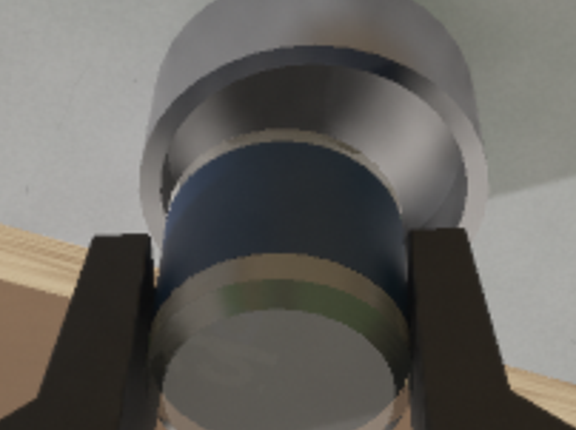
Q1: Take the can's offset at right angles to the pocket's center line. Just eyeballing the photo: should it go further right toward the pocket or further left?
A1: It should go further right.
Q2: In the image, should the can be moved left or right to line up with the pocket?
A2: Right
